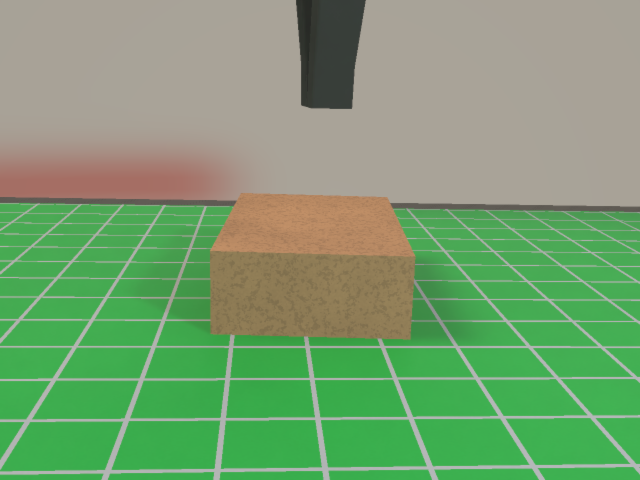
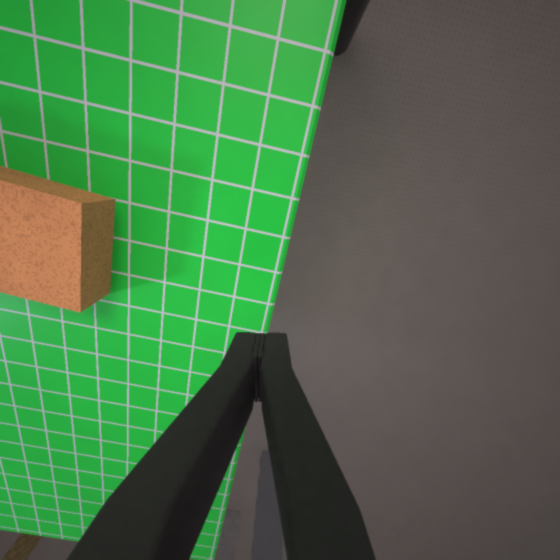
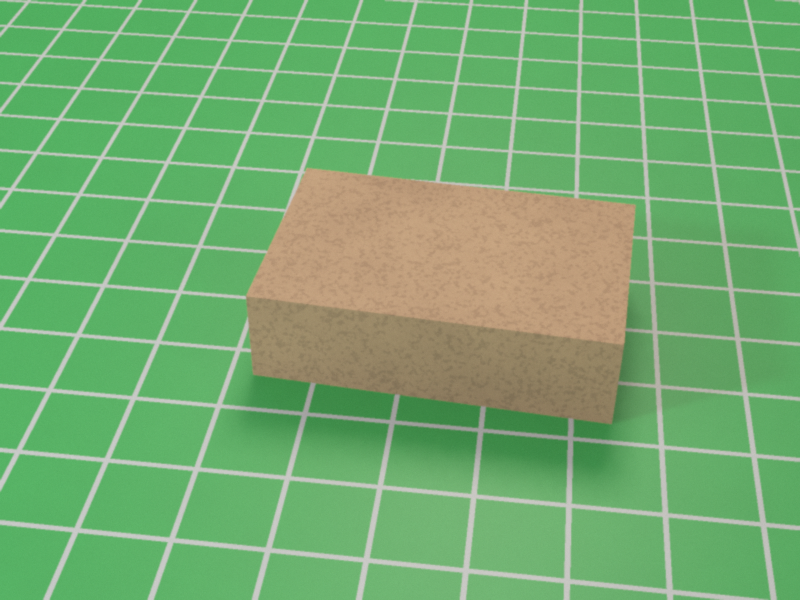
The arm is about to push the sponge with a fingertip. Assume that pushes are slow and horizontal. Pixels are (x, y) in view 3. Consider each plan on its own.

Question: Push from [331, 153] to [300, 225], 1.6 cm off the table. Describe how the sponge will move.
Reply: It slides, and turns counterclockwise by about 15° (seen from above).

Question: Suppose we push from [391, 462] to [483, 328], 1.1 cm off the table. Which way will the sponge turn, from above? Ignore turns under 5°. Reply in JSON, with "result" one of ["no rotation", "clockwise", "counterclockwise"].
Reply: {"result": "counterclockwise"}

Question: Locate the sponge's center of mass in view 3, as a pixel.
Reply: [449, 287]

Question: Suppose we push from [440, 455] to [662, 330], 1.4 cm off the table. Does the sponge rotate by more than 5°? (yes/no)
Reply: yes

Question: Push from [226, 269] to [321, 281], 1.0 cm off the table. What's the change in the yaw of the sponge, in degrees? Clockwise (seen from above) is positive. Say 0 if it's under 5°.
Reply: 0
